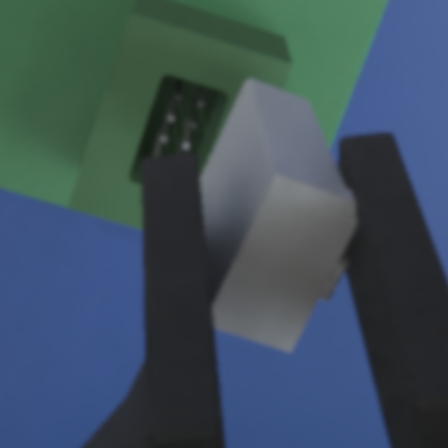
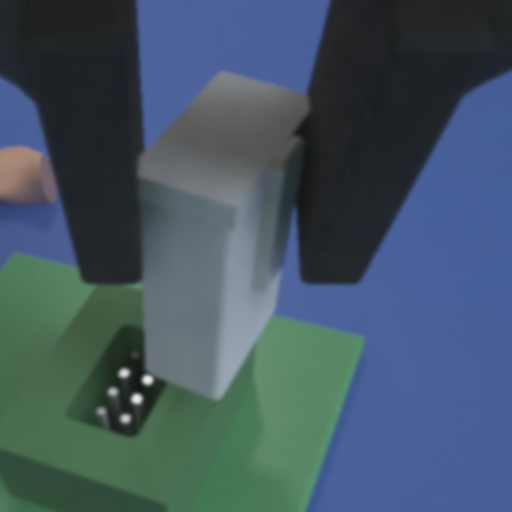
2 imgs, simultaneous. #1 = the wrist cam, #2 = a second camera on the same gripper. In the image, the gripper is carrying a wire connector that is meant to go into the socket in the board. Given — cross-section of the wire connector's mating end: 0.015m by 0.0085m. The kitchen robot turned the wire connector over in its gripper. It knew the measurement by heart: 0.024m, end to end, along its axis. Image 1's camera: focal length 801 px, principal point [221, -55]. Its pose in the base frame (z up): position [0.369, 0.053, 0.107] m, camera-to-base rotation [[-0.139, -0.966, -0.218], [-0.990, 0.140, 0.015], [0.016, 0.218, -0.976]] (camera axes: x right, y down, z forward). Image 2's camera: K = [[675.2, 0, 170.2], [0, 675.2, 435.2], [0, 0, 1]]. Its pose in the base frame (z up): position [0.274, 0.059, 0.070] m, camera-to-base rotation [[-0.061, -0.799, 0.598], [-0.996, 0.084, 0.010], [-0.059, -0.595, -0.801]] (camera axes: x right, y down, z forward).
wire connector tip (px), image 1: [254, 142]
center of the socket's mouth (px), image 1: [177, 137]
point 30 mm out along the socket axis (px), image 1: [165, 289]
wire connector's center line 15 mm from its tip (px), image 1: [271, 213]
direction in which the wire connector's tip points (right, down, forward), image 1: [-0.08, -0.24, 0.97]
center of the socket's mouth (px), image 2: [128, 377]
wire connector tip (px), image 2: [212, 339]
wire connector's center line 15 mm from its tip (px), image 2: [221, 222]
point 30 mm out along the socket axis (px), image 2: [86, 116]
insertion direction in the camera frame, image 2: [0.06, 0.60, 0.80]
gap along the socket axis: 4.6 mm
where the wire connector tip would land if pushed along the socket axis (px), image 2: [212, 368]
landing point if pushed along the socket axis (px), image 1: [252, 125]
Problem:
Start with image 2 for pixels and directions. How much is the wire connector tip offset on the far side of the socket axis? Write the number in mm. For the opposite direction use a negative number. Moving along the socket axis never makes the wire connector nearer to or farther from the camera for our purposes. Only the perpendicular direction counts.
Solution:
0.2
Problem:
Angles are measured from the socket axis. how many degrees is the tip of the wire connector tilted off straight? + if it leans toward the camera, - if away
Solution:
-2°
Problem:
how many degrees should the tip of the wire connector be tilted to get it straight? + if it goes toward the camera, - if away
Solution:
+2°
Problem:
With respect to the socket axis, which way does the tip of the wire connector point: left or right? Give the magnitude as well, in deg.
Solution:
left, 3°
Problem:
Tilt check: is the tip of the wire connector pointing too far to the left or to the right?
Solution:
left
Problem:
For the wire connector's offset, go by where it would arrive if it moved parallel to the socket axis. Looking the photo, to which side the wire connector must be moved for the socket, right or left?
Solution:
Left
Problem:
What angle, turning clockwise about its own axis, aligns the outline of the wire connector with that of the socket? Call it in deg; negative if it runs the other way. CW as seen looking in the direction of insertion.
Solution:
-5
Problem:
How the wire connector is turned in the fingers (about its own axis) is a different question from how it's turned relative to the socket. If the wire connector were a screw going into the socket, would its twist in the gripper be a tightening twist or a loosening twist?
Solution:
It would be a tightening twist of 28 degrees.
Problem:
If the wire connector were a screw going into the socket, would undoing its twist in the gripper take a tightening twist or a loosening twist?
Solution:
It would take a loosening twist of 28 degrees.
